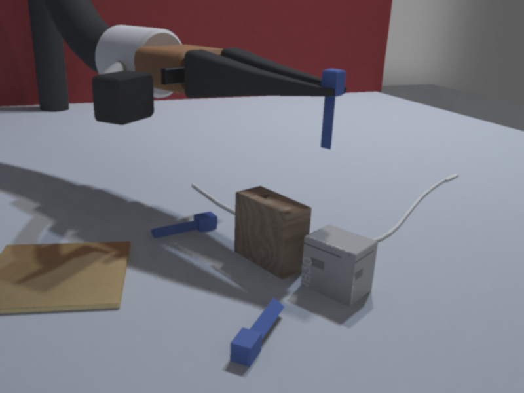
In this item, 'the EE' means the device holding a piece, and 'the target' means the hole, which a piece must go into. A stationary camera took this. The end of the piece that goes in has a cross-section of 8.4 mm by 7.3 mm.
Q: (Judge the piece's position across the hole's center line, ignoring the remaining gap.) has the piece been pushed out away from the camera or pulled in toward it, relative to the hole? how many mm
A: pushed out away from the camera, 15.7 mm
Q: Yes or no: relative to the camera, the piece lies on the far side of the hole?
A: Yes
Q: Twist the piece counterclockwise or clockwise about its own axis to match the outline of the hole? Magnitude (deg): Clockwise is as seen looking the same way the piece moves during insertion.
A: Can't tell exactly from this view: somewhere between 18.0 degrees clockwise and 21.0 degrees counterclockwise. A closer look or another angle would help.
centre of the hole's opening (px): (264, 196)
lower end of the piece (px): (327, 148)
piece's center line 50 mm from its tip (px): (333, 75)
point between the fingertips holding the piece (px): (339, 91)
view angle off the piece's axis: 75.1 degrees
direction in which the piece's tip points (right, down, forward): [-0.04, 0.94, 0.35]
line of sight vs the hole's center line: 69.3 degrees
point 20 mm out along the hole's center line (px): (265, 168)
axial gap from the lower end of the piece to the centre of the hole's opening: 33.2 mm
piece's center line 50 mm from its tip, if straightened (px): (334, 75)
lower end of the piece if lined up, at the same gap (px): (266, 150)
